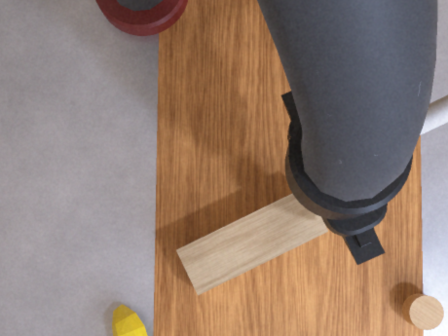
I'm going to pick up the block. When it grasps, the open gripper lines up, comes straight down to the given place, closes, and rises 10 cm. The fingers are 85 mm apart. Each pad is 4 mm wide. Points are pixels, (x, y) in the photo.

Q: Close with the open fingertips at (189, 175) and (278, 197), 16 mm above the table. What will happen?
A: A finger hits the block on the way in.
